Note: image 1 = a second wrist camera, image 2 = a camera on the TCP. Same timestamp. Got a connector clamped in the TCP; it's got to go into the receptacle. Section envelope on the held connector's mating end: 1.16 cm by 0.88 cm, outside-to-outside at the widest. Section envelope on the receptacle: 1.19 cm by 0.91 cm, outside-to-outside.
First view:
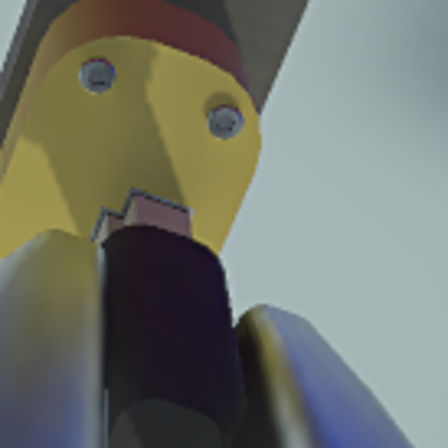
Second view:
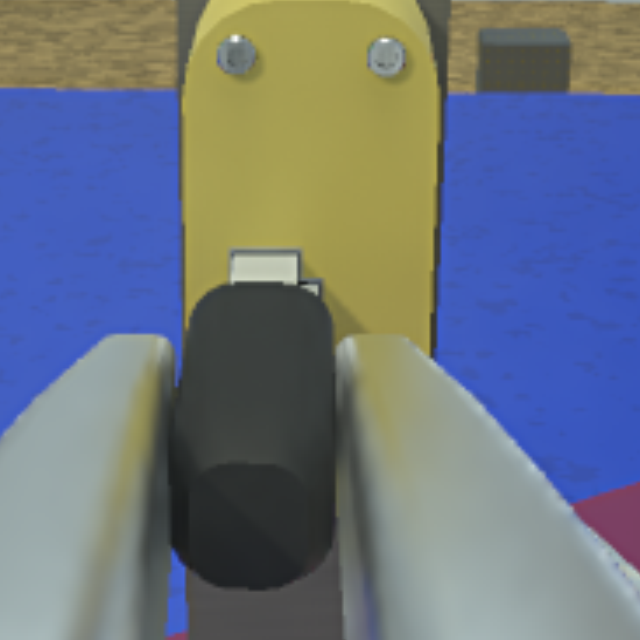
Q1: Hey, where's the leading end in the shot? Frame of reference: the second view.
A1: [265, 306]
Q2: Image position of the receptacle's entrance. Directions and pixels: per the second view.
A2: [265, 305]
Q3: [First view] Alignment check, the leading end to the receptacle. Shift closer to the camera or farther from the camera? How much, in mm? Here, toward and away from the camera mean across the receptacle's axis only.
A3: 0.0 mm
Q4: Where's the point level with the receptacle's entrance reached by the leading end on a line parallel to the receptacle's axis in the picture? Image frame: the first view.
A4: [143, 247]
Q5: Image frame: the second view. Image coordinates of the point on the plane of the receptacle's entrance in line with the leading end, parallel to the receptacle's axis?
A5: [265, 305]
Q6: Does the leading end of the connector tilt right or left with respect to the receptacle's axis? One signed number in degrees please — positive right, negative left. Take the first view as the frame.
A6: +0.1
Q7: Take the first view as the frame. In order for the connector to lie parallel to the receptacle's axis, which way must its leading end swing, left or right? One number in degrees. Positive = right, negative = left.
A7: -0.1
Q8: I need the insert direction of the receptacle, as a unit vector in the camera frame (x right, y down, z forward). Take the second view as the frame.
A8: [0.03, -0.42, 0.91]
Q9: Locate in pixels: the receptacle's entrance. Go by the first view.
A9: [143, 247]
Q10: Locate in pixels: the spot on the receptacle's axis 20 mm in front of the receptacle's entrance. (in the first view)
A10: [148, 321]
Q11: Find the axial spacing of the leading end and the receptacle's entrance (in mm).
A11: 0.2 mm
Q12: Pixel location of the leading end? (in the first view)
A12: [143, 247]
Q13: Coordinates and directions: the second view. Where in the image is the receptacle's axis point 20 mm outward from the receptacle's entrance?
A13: [259, 381]
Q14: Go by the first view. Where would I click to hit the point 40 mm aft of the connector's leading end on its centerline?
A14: [154, 410]
